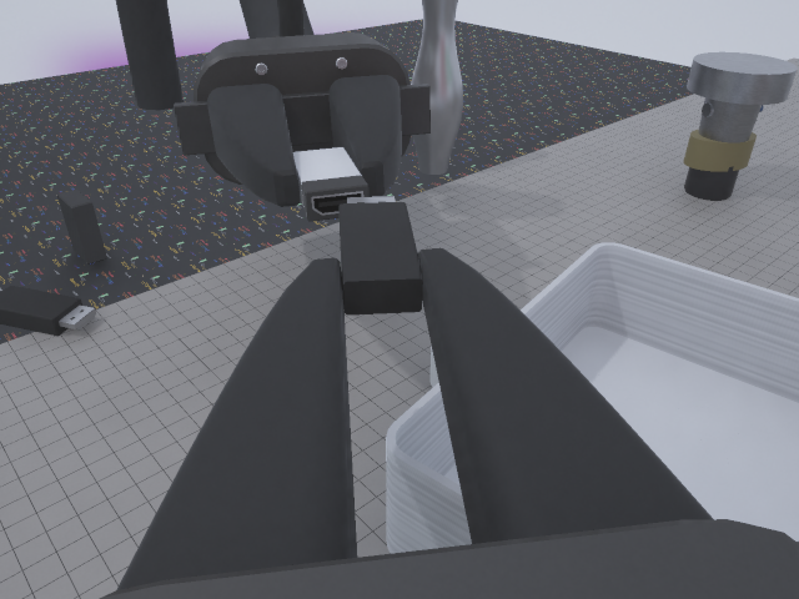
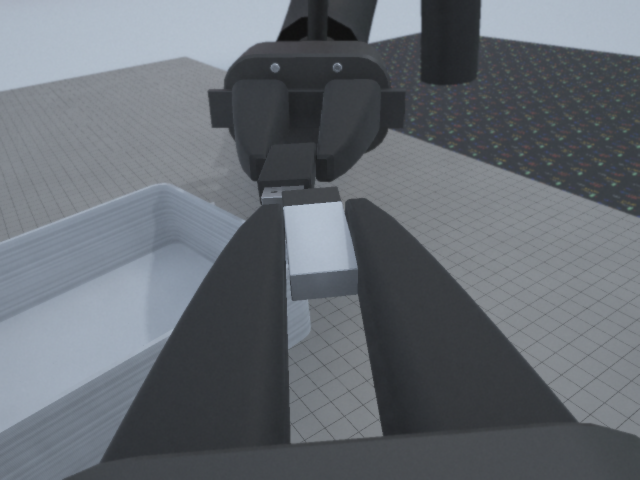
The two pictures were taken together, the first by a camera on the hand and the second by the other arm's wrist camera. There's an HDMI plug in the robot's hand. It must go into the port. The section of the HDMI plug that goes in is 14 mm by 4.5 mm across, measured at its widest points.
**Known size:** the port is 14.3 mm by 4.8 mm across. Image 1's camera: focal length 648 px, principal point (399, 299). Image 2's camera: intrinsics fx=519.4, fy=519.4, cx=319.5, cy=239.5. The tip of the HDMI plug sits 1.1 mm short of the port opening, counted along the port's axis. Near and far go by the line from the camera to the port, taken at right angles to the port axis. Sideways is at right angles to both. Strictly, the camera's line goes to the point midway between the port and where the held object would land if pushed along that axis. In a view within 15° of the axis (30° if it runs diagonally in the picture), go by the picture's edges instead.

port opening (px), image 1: (338, 203)
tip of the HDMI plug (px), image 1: (370, 203)
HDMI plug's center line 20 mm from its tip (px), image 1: (375, 236)
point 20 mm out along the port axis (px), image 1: (349, 227)
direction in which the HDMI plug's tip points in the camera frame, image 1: [-0.10, -0.57, 0.81]
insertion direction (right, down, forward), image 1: [-0.24, -0.45, 0.86]
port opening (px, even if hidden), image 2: (310, 200)
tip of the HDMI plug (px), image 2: (282, 202)
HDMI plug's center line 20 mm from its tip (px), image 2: (287, 180)
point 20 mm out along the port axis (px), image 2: (305, 172)
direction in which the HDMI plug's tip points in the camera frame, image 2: [-0.04, 0.48, -0.88]
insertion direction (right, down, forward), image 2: [0.11, 0.58, -0.81]
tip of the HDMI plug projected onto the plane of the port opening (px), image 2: (282, 204)
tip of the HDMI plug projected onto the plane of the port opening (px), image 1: (369, 202)
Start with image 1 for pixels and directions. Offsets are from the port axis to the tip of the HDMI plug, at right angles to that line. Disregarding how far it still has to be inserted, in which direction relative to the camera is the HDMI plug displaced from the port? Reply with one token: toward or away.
away
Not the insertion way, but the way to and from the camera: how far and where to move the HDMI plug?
4.4 mm closer to the camera
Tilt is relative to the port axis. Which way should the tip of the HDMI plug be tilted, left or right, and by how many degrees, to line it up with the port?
Left, 10 degrees
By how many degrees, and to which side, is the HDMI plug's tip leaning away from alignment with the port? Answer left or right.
10 degrees, right
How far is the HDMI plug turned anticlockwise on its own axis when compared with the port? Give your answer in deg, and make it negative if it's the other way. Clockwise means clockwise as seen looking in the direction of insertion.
-2
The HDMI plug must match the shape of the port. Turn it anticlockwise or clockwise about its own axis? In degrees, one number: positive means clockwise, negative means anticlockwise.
-2
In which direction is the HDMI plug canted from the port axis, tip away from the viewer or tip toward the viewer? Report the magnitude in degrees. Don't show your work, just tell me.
3° toward
